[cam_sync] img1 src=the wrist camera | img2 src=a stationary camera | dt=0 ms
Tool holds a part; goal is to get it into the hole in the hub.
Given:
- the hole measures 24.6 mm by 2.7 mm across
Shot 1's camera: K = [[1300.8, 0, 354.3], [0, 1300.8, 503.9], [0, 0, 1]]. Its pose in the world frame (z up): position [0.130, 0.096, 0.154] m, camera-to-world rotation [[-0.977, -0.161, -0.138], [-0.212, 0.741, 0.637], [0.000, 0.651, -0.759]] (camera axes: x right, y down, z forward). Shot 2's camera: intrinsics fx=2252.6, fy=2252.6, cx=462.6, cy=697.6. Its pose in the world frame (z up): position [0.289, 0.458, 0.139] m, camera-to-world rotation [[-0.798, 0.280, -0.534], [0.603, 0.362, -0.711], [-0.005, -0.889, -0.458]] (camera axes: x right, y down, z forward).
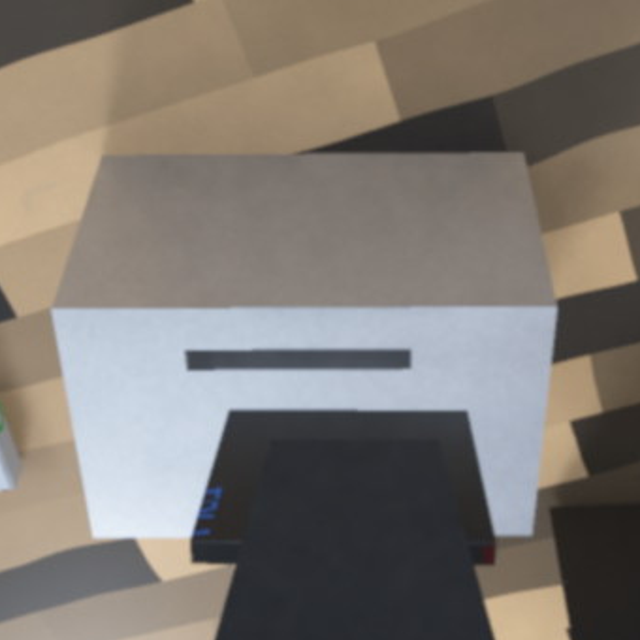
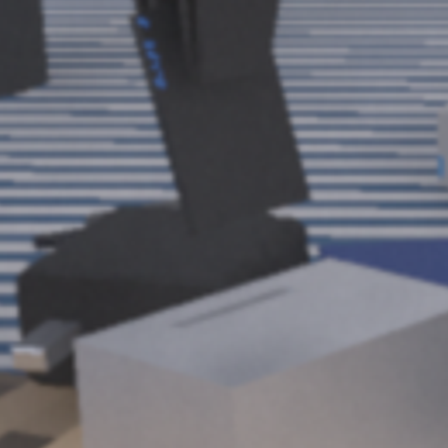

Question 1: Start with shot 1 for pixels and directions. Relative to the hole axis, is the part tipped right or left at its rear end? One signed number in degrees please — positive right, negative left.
-1
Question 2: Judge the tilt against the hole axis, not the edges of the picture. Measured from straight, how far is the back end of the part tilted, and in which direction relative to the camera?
18°, toward the camera
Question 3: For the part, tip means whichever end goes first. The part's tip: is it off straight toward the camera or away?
Away, by 18°.
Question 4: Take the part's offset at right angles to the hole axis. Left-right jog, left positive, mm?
5.4 mm
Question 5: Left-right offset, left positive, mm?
-5.4 mm
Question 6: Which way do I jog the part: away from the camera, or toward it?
away
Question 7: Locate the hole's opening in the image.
(298, 359)
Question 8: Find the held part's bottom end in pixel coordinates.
(348, 419)
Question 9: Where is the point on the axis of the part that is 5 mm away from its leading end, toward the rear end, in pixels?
(347, 436)
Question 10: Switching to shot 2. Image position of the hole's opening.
(235, 307)
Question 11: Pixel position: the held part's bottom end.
(251, 217)
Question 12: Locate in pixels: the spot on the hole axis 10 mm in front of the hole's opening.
(231, 241)
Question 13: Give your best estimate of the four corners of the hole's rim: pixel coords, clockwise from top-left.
(168, 324), (285, 286), (298, 289), (181, 328)
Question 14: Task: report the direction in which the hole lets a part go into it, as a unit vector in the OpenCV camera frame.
[0.01, 0.89, 0.46]
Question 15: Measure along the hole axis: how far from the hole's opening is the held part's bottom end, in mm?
12.3 mm
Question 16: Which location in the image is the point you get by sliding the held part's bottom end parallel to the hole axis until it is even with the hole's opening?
(255, 297)
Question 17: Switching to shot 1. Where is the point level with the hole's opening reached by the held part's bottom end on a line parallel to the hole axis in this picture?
(348, 350)
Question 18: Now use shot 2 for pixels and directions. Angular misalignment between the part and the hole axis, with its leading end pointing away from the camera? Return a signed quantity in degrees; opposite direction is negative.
-13
